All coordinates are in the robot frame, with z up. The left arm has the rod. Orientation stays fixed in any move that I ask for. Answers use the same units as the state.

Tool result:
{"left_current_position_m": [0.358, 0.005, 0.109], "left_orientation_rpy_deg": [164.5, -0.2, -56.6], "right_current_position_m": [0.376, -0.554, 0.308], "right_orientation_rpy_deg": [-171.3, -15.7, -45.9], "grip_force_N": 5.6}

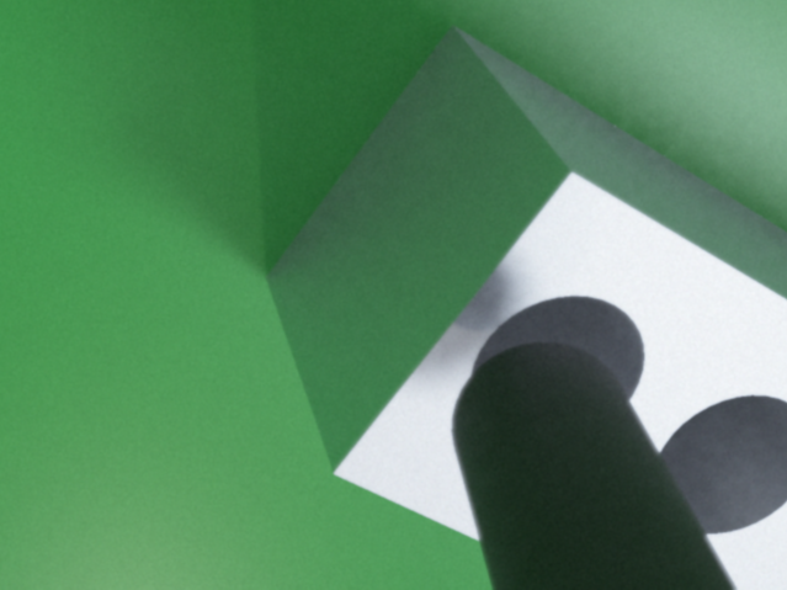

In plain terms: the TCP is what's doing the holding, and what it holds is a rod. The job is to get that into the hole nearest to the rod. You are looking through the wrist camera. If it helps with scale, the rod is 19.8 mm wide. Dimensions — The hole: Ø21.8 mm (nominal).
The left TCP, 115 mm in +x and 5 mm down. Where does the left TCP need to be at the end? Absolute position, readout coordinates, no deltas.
[0.473, 0.005, 0.104]
